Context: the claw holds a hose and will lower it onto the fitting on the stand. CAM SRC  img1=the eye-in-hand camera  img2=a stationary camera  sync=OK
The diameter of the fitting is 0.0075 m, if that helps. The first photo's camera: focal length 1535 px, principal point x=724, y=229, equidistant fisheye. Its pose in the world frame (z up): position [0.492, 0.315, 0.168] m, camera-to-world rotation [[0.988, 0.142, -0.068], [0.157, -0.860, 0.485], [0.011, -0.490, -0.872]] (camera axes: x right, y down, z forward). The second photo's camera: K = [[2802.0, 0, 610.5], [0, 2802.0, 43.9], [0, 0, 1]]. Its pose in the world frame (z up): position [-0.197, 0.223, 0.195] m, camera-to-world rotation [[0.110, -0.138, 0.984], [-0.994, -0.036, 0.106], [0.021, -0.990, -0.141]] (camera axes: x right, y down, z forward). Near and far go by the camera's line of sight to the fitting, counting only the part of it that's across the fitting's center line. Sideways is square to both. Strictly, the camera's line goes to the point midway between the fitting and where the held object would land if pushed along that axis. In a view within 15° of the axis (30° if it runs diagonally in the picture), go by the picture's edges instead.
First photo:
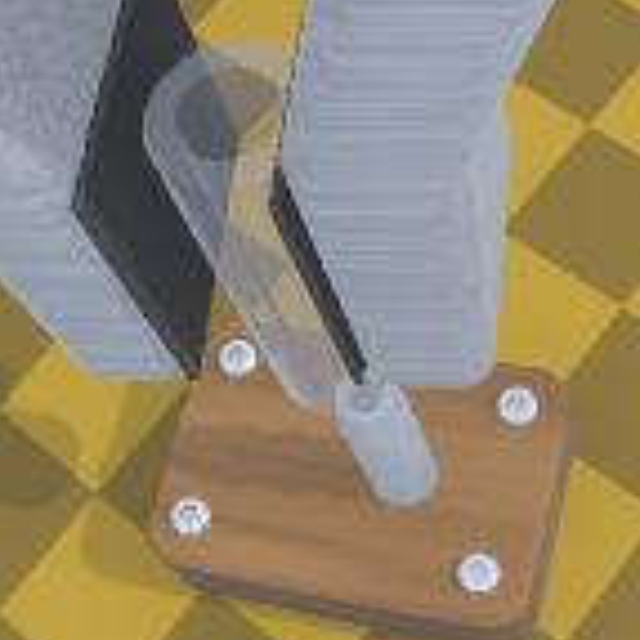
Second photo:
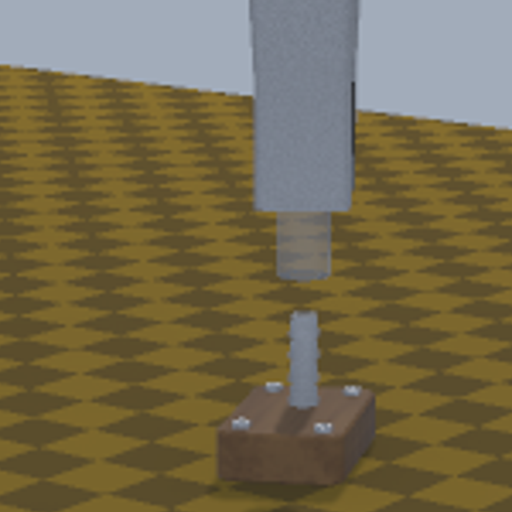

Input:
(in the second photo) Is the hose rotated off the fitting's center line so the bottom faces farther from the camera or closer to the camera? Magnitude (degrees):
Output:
0 deg
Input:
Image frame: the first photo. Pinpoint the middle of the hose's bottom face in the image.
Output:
x=343, y=353
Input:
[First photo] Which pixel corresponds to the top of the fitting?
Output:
x=364, y=395
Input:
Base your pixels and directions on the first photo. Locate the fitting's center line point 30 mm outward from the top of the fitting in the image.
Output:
x=290, y=245
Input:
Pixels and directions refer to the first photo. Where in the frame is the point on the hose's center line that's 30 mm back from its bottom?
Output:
x=261, y=183
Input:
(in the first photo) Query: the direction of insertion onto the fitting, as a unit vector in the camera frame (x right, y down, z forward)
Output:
[-0.01, 0.49, 0.87]
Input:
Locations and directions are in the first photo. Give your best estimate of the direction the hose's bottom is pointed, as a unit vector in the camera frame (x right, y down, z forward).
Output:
[-0.01, 0.49, 0.87]
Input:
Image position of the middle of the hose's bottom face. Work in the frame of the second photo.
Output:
x=304, y=275
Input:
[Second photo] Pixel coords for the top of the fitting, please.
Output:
x=304, y=314
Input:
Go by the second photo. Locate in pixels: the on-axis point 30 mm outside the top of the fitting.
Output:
x=304, y=191
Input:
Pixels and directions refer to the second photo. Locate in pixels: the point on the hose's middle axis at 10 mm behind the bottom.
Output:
x=304, y=234
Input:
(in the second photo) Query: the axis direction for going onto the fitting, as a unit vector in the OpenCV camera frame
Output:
[-0.02, 0.99, 0.14]
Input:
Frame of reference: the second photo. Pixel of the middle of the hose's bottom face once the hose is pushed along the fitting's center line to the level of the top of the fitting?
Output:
x=304, y=314
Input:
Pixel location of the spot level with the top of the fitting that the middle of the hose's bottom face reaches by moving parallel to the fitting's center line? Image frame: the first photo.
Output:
x=364, y=395
